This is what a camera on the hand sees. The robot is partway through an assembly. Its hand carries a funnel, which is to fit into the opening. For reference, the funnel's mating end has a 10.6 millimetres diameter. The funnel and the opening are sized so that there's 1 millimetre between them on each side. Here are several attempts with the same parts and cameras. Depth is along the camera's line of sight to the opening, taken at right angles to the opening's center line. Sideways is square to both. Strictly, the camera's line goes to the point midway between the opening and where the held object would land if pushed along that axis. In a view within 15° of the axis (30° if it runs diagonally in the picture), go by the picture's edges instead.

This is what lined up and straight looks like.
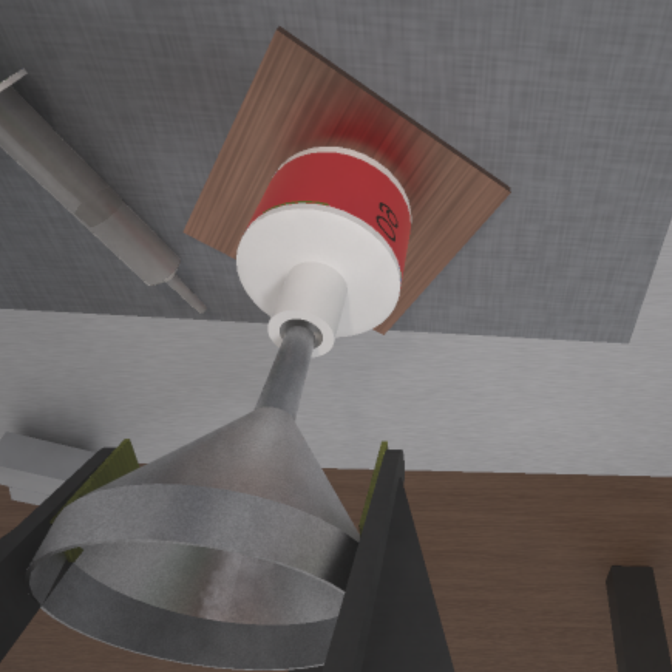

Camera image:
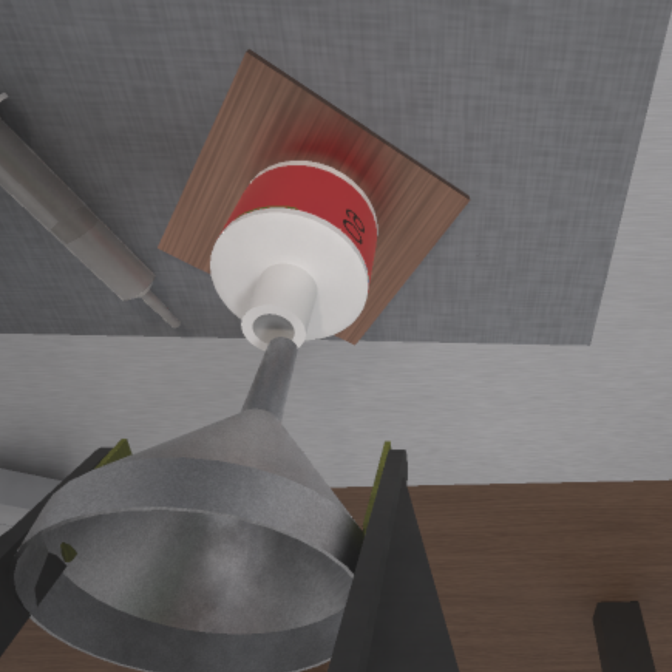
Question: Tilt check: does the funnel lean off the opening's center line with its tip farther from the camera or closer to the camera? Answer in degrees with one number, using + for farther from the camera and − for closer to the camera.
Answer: 2
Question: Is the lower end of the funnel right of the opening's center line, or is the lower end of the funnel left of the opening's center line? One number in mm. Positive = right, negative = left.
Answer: 4.2
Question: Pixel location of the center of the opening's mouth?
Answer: (273,330)
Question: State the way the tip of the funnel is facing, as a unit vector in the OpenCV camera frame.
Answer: [-0.04, -0.63, 0.77]

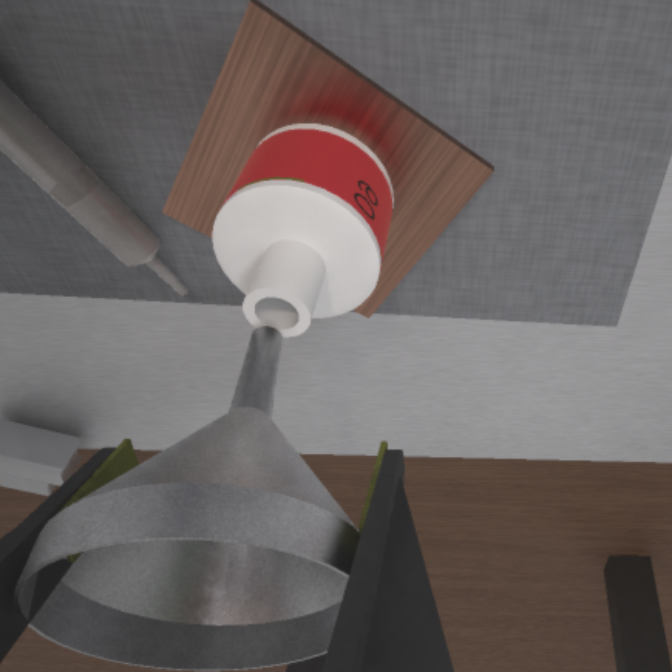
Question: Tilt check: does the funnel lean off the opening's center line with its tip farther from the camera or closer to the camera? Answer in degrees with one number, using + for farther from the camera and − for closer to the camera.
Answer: 4
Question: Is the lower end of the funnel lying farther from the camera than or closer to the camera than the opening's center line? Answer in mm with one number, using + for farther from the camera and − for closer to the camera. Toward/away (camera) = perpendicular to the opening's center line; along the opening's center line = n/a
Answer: 7.0
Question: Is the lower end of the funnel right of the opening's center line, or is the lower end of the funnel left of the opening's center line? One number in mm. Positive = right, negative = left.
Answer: -0.3
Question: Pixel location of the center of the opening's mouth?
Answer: (277,313)
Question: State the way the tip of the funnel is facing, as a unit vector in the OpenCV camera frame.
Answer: [-0.09, -0.71, 0.70]

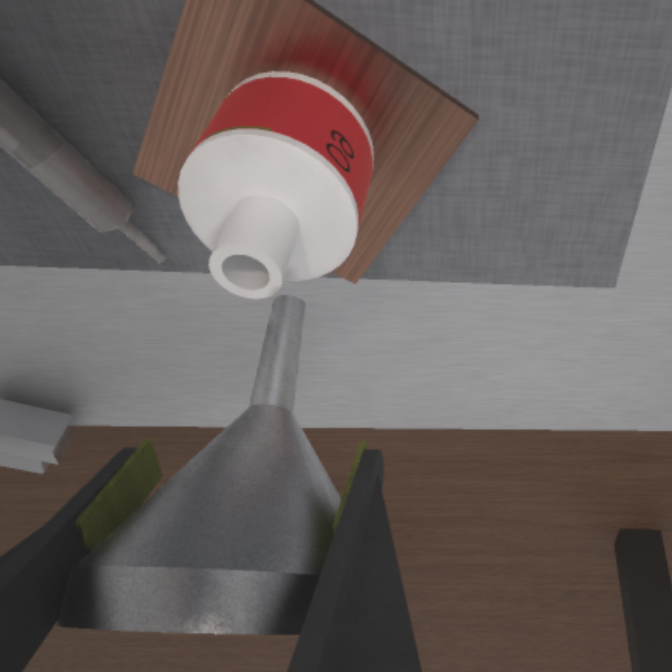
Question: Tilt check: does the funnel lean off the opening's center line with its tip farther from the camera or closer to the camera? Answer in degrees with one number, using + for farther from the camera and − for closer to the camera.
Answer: -16
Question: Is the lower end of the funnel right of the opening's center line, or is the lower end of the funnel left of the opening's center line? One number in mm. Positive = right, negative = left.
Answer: 13.0
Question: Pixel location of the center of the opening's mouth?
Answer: (245,272)
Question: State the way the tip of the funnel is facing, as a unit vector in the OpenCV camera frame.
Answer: [0.03, -0.91, 0.41]

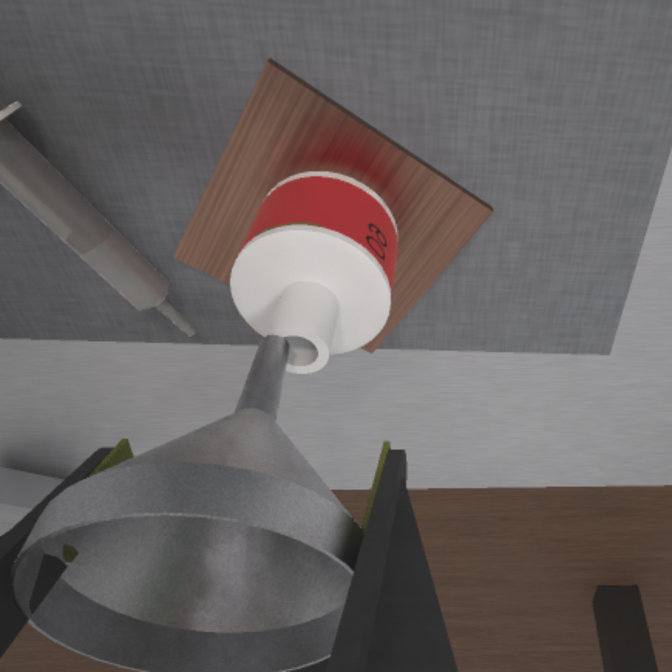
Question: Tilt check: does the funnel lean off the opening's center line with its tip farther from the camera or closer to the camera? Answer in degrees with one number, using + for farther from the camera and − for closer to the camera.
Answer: 3
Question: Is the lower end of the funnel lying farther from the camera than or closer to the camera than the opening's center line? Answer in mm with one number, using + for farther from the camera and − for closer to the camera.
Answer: -0.9
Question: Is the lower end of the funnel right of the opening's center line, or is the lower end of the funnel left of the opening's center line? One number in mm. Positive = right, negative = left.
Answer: -6.3
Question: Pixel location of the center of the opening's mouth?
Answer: (296,351)
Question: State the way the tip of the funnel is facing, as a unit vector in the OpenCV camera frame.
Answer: [-0.07, -0.65, 0.76]

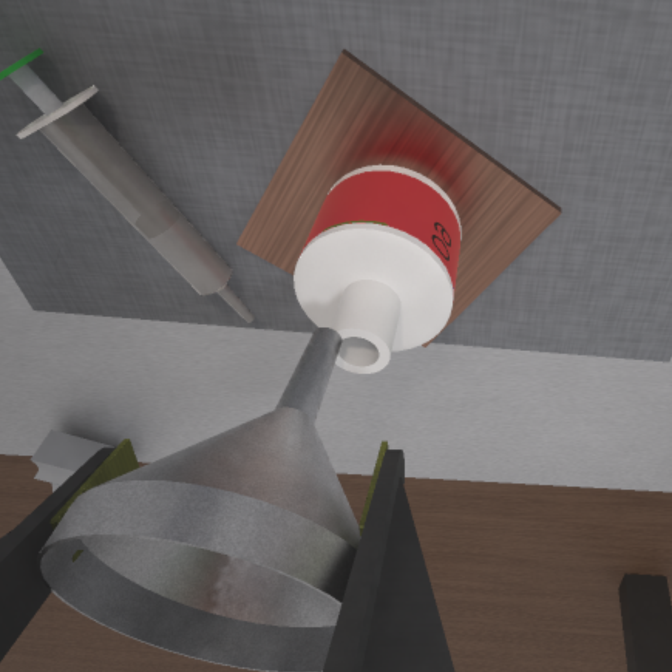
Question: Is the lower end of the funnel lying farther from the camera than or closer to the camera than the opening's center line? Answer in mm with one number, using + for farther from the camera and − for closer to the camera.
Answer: -2.6
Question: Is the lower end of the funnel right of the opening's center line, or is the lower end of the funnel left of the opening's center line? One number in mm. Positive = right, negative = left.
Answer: -9.4
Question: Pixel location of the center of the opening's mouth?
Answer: (358,352)
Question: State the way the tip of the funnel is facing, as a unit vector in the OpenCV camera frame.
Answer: [0.12, -0.70, 0.70]

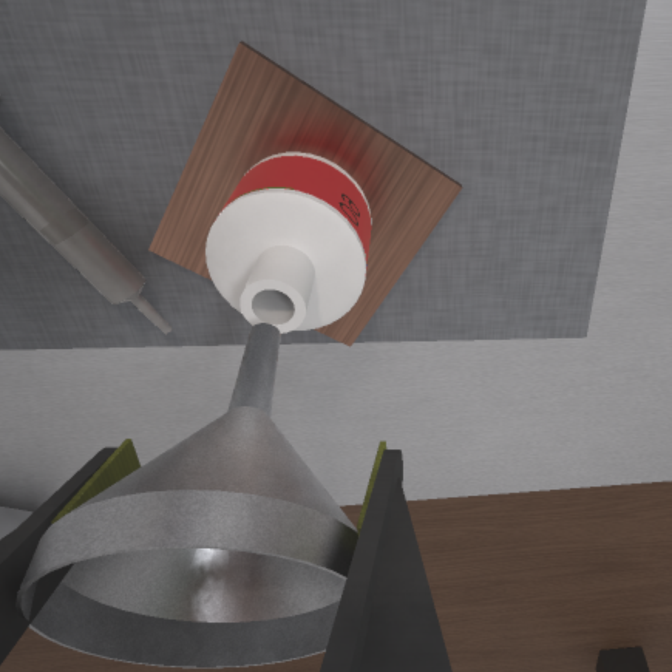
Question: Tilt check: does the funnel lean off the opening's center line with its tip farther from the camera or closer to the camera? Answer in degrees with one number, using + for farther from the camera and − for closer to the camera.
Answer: -10
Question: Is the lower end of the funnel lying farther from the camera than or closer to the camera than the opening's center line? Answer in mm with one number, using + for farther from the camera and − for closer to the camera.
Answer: 2.4
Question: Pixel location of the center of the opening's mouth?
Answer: (273,307)
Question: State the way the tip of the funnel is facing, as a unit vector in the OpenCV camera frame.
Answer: [-0.09, -0.73, 0.67]

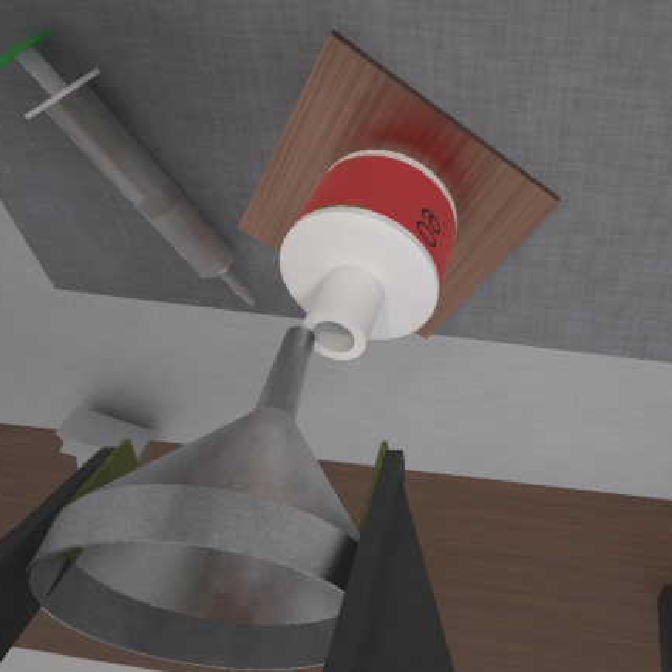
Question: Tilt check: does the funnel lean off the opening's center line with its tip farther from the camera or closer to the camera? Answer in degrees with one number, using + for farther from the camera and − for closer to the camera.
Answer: 3
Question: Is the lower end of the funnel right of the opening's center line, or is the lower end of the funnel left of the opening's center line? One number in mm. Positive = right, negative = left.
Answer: -8.5
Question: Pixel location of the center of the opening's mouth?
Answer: (333,337)
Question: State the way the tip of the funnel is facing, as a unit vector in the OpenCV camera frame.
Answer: [0.03, -0.71, 0.70]
